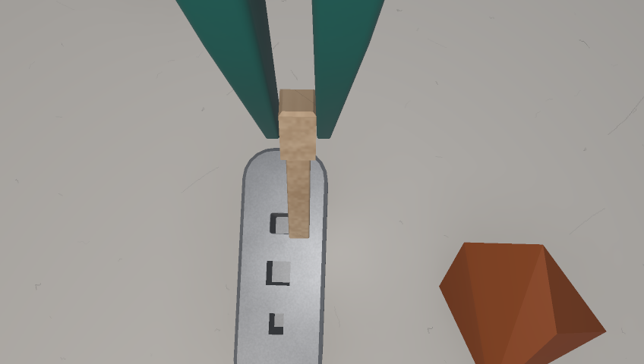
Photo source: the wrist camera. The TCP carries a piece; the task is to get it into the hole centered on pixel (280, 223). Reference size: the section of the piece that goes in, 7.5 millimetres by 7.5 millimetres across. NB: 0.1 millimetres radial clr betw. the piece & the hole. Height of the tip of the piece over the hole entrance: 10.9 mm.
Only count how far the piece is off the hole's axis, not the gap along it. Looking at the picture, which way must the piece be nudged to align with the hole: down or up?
Up
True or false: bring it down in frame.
False
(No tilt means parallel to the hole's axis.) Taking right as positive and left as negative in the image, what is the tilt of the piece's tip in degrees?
-2°
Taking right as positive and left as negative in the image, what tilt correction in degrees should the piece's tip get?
2°
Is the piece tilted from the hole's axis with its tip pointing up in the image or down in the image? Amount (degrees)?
30 degrees down
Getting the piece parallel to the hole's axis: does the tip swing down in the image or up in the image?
Up
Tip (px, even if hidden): (299, 230)
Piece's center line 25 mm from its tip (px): (298, 190)
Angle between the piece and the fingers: 17 degrees
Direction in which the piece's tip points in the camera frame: [-0.03, 0.60, 0.80]
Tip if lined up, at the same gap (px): (277, 221)
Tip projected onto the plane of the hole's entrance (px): (300, 231)
